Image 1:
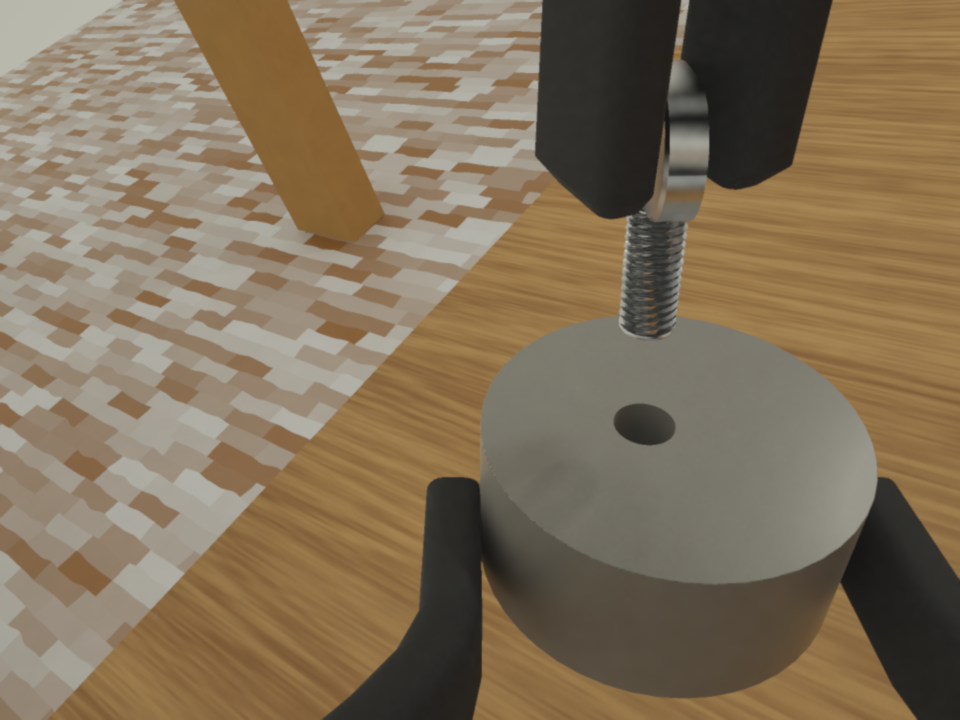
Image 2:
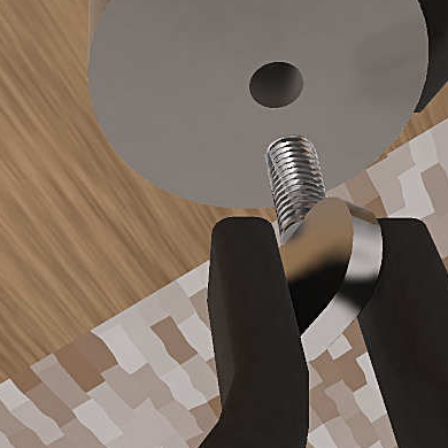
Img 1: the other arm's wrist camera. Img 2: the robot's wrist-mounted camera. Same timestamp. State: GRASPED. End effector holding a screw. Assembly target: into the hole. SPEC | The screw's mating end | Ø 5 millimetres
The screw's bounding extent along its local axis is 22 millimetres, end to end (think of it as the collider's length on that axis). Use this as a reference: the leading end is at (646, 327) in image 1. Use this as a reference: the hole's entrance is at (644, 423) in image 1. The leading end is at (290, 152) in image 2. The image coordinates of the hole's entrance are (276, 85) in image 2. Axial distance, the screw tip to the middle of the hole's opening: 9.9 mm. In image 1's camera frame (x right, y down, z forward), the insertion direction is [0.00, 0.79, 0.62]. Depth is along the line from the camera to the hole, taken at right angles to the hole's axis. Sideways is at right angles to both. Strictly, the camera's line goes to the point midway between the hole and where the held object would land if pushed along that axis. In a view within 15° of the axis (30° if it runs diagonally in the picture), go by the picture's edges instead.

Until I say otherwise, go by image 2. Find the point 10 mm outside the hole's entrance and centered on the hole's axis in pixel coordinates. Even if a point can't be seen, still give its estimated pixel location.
(292, 137)

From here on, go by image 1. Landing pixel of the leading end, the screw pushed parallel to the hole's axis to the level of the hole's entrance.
(633, 411)

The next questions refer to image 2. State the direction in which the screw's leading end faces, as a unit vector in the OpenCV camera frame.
[0.05, -0.57, 0.82]

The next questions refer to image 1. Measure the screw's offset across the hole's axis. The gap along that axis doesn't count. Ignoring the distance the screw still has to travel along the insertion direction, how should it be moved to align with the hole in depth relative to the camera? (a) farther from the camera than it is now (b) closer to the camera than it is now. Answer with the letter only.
b

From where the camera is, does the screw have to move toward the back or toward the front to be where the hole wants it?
front

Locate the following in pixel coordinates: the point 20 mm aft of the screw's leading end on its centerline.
(669, 99)

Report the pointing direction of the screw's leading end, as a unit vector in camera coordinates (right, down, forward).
[0.02, 0.84, 0.54]

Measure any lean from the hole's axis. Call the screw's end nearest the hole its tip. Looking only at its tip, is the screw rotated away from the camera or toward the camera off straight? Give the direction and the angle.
Toward the camera, 5°

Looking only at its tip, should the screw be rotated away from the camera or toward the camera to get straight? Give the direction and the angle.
Away from the camera, 5°

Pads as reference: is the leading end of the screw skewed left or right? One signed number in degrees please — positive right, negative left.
-1

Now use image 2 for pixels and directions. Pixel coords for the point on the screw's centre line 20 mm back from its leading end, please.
(323, 308)

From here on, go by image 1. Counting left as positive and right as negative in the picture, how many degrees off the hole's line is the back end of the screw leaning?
3°

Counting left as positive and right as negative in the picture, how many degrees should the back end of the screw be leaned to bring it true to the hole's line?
-3°

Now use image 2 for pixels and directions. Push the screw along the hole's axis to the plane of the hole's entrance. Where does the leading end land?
(274, 100)

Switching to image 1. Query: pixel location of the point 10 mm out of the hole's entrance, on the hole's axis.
(658, 337)

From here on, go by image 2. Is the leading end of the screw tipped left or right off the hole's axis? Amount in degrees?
right, 3 degrees

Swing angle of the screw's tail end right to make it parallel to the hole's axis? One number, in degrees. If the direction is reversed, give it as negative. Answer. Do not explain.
3
